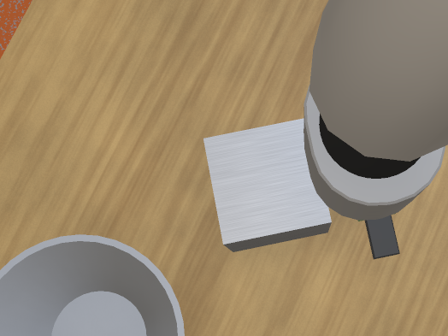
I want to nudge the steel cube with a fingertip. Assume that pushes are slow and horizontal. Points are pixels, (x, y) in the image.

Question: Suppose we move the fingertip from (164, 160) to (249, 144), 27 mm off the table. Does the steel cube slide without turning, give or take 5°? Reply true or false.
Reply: false
